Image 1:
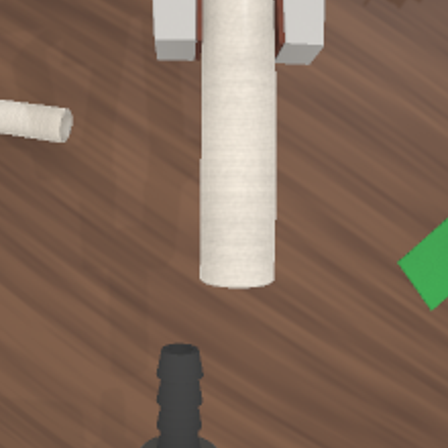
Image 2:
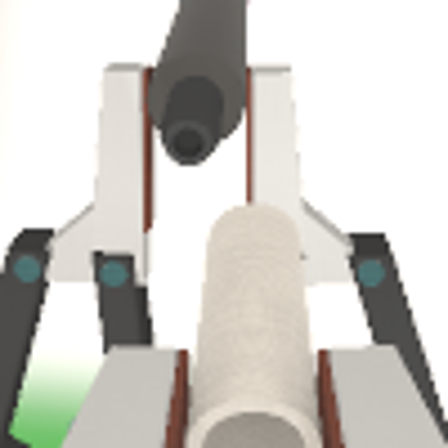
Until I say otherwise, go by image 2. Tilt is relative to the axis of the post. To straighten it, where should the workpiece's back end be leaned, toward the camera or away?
It should be leaned toward the camera.
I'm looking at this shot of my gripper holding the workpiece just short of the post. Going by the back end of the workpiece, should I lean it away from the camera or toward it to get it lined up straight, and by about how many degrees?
Toward the camera, 2°
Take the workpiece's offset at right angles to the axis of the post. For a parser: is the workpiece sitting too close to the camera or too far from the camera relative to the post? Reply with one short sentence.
It is too far from the camera.
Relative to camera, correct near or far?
Near
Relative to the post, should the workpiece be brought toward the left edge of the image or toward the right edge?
It should be brought toward the left edge.
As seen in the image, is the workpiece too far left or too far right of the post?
Too far right
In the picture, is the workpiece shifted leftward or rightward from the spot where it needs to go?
It's shifted rightward.
